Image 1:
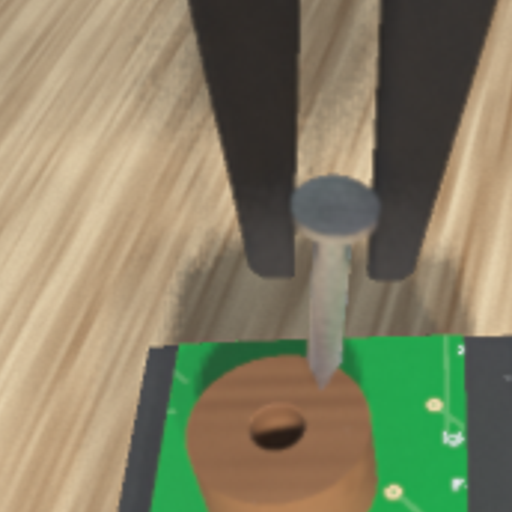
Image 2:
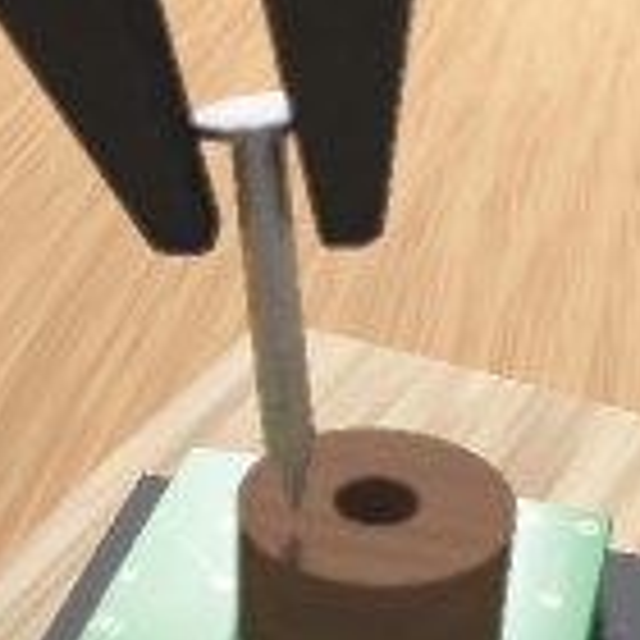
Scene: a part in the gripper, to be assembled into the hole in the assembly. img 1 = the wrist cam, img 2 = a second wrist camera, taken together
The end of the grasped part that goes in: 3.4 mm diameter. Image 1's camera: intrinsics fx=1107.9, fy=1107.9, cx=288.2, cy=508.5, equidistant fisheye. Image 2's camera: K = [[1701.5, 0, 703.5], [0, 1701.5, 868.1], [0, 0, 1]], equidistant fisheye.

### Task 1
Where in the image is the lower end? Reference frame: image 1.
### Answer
[321, 387]
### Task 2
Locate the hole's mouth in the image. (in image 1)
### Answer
[277, 426]
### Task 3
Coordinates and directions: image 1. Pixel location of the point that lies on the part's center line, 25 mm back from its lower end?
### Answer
[334, 223]
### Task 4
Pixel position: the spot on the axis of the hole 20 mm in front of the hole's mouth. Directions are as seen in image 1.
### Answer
[245, 293]
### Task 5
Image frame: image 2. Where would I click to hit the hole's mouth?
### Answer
[377, 500]
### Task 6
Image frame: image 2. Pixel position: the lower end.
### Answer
[297, 508]
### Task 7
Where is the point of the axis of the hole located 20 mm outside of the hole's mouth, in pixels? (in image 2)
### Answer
[398, 235]
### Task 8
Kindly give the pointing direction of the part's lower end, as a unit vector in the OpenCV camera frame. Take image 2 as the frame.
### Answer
[-0.02, 0.76, 0.65]
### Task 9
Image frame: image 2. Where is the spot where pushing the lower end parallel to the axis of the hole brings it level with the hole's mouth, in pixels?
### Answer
[297, 523]
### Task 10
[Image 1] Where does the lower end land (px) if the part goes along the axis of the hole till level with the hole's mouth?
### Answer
[322, 394]
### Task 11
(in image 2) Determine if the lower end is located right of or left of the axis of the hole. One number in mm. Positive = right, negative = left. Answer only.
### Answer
-5
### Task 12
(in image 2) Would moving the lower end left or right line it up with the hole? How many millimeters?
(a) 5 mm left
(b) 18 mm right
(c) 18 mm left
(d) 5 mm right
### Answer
d
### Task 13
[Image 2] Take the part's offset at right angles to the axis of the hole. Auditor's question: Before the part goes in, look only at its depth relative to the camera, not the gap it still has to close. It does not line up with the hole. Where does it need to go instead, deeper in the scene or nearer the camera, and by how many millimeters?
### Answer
Deeper in the scene, 3 mm
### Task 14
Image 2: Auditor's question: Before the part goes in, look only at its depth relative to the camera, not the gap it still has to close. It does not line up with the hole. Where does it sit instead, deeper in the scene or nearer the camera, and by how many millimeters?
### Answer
Nearer the camera, 3 mm
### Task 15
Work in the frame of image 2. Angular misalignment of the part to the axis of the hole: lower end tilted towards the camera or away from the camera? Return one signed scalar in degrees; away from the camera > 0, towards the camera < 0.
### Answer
-6
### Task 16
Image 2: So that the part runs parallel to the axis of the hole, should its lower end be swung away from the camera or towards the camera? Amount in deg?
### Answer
away, 6°
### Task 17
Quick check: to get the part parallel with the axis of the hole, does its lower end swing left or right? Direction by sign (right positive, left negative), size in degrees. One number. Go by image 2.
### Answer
-8
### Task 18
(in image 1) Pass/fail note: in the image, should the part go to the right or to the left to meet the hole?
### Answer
To the left
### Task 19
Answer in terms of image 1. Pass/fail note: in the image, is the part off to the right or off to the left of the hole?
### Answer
Off to the right
